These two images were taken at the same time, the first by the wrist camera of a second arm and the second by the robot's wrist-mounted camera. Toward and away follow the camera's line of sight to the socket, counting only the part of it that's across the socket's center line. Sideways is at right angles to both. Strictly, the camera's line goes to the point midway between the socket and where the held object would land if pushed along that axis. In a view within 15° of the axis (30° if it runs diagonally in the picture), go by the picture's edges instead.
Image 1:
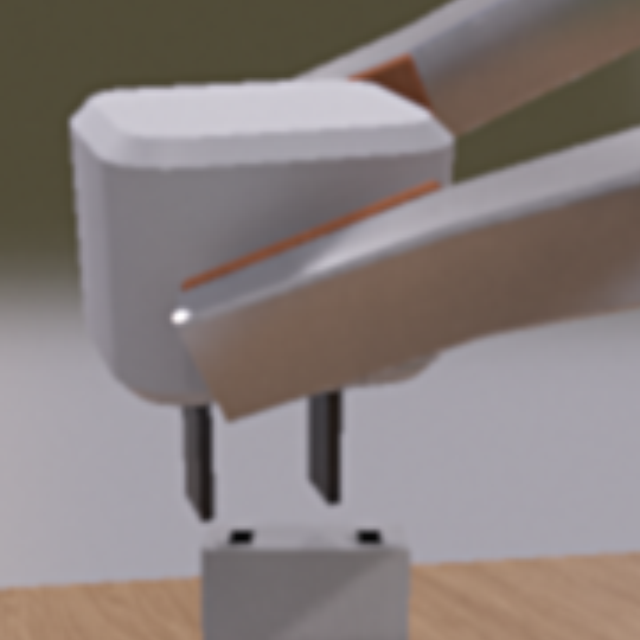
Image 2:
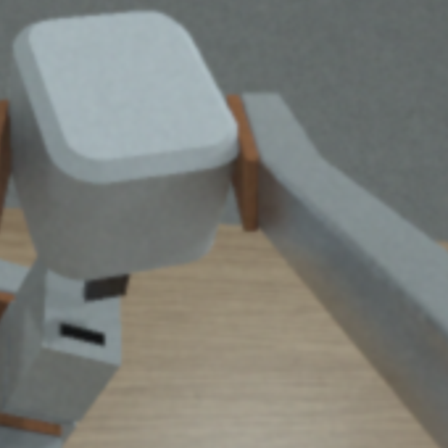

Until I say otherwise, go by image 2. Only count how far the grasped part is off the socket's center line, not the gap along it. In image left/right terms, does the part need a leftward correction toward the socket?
No
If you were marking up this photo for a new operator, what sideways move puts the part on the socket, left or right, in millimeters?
Right, 1.9 mm
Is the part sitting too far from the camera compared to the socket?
Yes
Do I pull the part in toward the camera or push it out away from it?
Pull it in toward the camera, 3.8 mm.
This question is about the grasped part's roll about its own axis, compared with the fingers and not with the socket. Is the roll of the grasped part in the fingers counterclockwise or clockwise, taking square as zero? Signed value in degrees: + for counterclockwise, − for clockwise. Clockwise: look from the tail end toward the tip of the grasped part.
17
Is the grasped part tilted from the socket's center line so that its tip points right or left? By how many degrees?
right, 14°
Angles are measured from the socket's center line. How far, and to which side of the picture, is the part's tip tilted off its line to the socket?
14° to the right
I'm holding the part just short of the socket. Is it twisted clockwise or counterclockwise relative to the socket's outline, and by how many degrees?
Counterclockwise, 17 degrees.
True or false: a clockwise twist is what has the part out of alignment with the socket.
False
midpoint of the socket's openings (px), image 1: [305, 536]
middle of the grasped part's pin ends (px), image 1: [263, 502]
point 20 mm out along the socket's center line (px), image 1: [305, 333]
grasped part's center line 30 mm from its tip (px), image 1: [258, 198]
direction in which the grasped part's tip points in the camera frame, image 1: [0.00, 0.89, 0.46]
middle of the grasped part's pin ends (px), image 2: [91, 262]
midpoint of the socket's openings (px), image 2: [83, 298]
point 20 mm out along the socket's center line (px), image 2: [135, 217]
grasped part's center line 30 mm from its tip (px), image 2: [118, 122]
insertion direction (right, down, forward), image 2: [-0.38, 0.73, 0.57]
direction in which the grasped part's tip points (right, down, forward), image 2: [-0.13, 0.78, 0.61]
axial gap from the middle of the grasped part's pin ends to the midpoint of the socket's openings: 3.5 mm
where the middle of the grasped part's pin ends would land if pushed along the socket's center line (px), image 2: [83, 275]
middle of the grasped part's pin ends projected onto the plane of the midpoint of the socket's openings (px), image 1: [263, 536]
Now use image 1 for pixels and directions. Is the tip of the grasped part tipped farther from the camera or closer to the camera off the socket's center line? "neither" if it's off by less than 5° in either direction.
farther
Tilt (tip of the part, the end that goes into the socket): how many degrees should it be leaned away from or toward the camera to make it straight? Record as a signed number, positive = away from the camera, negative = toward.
-15°
